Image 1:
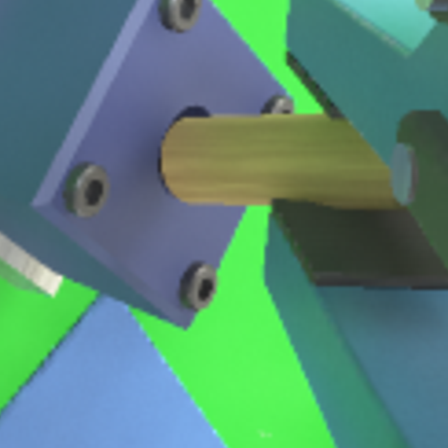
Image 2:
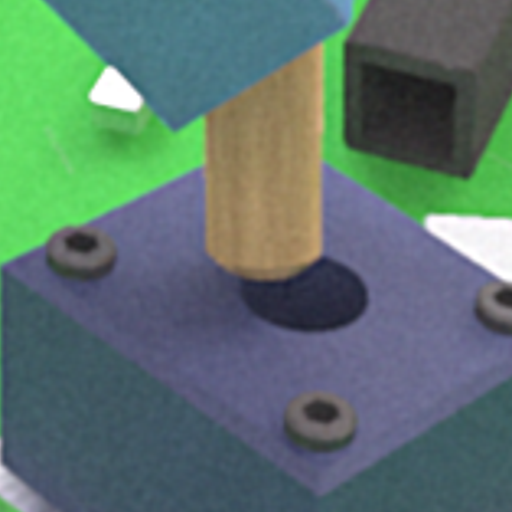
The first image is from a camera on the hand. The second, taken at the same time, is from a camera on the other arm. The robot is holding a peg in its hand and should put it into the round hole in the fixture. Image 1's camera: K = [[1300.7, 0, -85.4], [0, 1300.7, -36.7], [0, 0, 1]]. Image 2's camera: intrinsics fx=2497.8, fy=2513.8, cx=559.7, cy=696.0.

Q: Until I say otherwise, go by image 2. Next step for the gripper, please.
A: Tilt the peg's back end 5.8° to the right and 16.9° toward the viewer, pivoting on its leading end. Move the peg 0.004 m to the right. Then push it straight in.
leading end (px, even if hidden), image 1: [183, 160]
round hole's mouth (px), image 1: [187, 151]
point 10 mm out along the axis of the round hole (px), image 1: [251, 171]
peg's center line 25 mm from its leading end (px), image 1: [340, 160]
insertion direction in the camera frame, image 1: [-0.67, -0.15, 0.73]
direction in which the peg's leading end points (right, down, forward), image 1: [-0.56, 0.12, 0.82]
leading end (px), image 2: [263, 264]
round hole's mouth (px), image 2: [304, 291]
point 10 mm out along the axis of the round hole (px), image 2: [313, 207]
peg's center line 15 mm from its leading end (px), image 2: [262, 111]
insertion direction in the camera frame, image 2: [-0.16, 0.69, 0.71]
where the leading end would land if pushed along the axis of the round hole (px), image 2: [261, 283]
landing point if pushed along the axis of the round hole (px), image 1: [168, 155]
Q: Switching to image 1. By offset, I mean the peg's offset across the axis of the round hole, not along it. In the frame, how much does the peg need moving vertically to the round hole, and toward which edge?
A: 1 mm, toward the top edge
